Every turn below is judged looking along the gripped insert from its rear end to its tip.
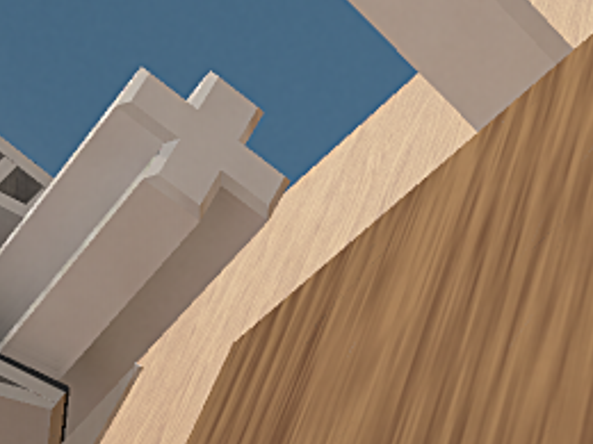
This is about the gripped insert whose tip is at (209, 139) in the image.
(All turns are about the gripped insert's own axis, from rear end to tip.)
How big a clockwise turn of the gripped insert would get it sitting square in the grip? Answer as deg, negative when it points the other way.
-7

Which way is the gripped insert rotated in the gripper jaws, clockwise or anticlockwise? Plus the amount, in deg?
7 degrees clockwise
